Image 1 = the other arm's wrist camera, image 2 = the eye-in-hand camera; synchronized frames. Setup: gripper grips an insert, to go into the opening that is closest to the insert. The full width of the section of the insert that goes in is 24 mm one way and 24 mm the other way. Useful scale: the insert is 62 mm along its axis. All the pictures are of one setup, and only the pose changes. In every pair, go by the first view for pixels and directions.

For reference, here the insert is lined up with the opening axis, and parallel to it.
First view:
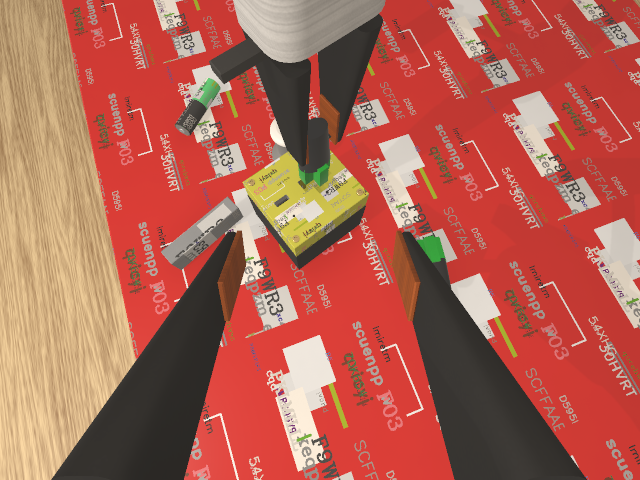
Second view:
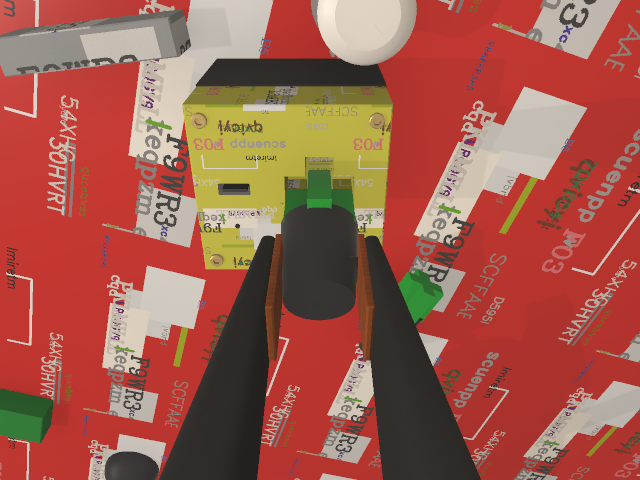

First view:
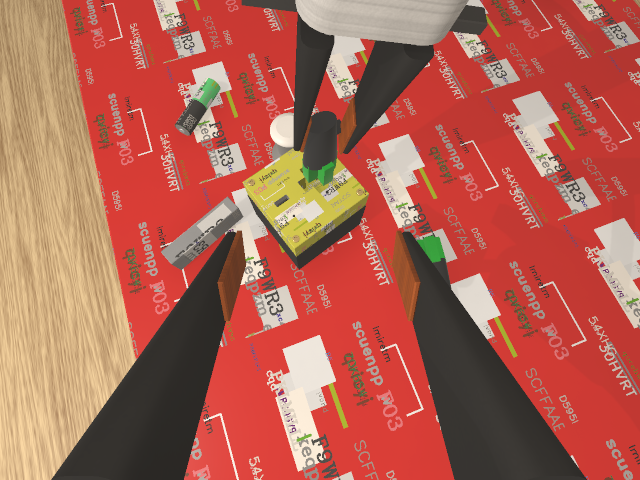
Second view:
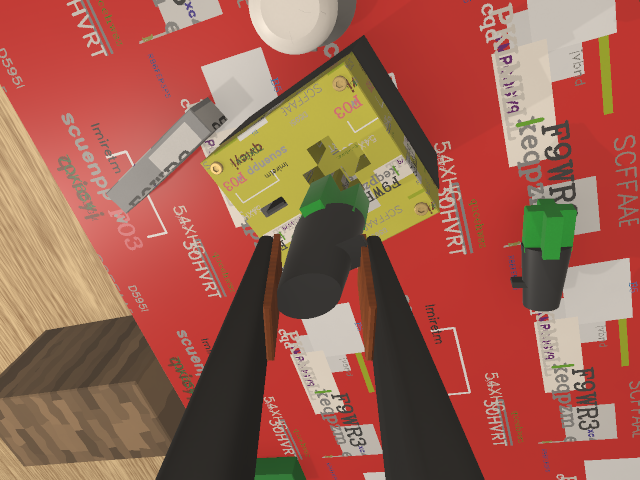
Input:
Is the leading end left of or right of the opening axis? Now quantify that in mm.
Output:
3.6 mm right
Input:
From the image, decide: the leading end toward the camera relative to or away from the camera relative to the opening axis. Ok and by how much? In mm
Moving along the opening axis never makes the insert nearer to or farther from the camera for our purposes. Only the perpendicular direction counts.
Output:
5.5 mm toward
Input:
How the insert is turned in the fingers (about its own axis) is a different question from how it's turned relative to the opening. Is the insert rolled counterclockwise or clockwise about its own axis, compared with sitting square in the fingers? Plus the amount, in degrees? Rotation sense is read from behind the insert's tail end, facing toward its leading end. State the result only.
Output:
30° counterclockwise
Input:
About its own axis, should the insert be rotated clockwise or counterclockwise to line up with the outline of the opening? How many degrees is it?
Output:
5° counterclockwise
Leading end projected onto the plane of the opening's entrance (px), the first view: (319, 183)
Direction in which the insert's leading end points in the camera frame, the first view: [-0.02, 0.31, 0.95]
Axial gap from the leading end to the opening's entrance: 21.0 mm

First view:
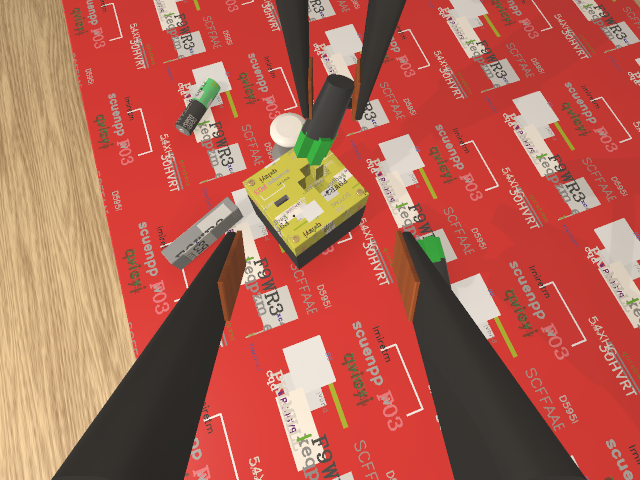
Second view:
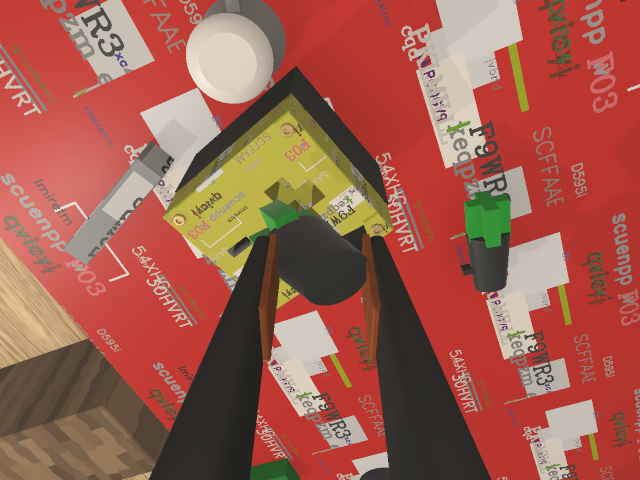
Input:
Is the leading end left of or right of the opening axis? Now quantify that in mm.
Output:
3.4 mm left
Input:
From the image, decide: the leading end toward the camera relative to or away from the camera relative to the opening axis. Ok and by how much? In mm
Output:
4.7 mm away
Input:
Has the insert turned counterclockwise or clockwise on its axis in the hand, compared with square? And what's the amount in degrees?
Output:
23° counterclockwise
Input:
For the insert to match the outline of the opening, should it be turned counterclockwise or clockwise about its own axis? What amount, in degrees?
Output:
20° counterclockwise
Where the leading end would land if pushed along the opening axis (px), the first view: (310, 172)
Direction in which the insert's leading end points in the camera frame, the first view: [-0.33, 0.54, 0.77]
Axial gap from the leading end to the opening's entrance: 29.6 mm

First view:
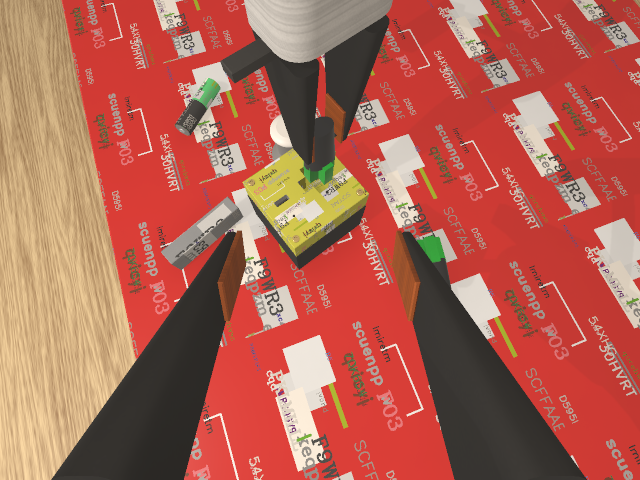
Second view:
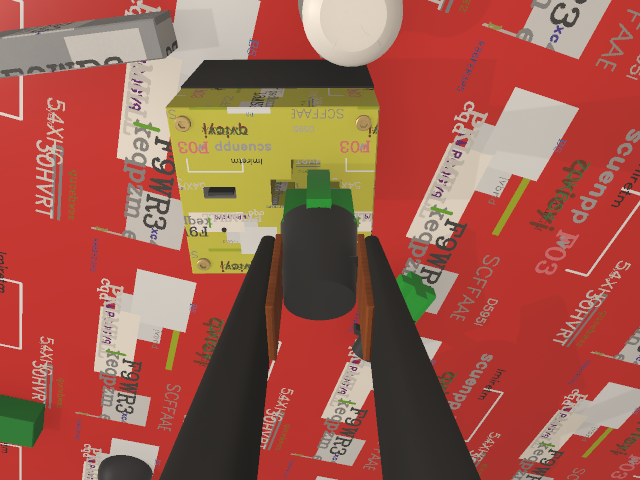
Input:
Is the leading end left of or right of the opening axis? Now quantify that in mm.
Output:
3.7 mm right
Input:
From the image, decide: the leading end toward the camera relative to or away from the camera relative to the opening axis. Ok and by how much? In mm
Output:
2.8 mm away
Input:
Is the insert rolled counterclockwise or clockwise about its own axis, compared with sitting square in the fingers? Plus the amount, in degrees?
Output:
0°
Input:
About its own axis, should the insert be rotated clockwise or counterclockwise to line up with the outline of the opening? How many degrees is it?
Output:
0°
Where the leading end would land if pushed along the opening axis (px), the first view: (319, 174)
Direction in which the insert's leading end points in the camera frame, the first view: [-0.01, 0.30, 0.95]
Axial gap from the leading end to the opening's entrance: 4.5 mm
